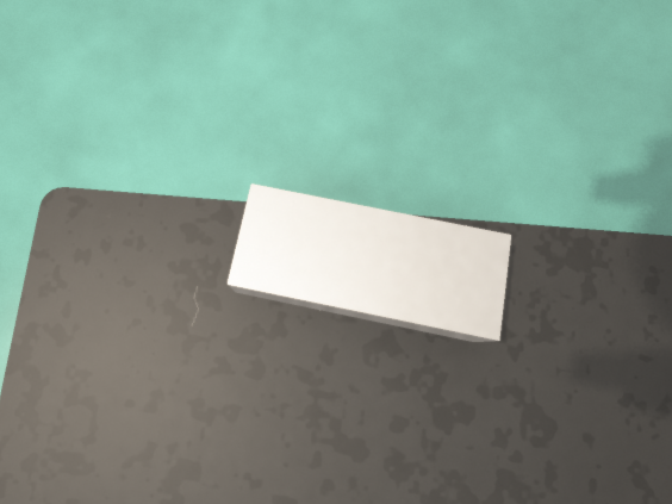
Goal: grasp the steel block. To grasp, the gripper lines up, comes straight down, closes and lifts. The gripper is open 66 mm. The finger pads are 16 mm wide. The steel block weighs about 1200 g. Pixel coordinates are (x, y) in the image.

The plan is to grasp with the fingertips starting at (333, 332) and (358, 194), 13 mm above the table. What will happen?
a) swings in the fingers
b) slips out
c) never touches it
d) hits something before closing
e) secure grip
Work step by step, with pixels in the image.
Way in: clear.
The fingers overlap it by 15 mm from their tips.
Width at the pads: 45 mm
Once gripped, the pads press on it head-on.
Weight: about 1200 g
Center of mass: (365, 265), 9 mm horizontally from the middle of where it's gripped
The pads can hold that.
Answer: e
